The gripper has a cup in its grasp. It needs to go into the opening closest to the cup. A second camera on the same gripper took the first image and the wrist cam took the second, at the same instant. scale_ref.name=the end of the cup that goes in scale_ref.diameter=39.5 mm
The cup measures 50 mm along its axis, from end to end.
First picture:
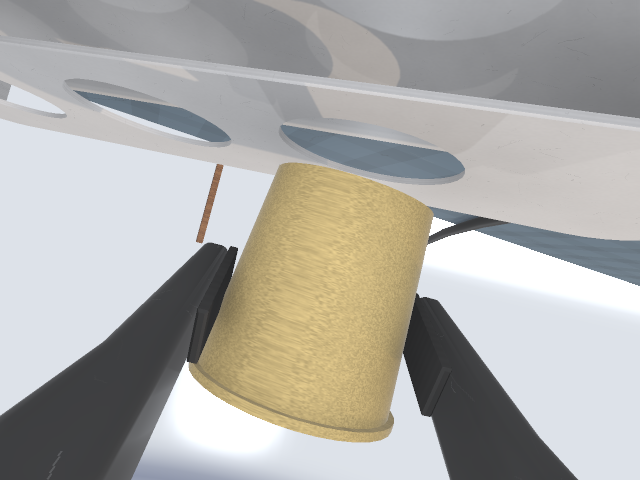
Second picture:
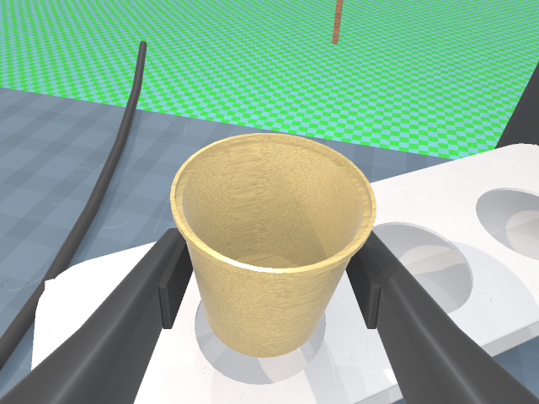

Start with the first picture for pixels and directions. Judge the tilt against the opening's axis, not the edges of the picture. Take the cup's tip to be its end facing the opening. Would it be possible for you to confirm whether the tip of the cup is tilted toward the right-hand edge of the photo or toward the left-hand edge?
It is tilted toward the right-hand edge.

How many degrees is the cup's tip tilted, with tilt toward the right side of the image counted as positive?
4°

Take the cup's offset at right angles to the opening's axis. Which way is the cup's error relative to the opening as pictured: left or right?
Left

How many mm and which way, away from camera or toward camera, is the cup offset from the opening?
1 mm away from the camera.

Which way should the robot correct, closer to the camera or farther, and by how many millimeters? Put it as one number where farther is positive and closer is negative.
-1 mm

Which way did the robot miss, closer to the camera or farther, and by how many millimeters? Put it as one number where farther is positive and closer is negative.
+1 mm
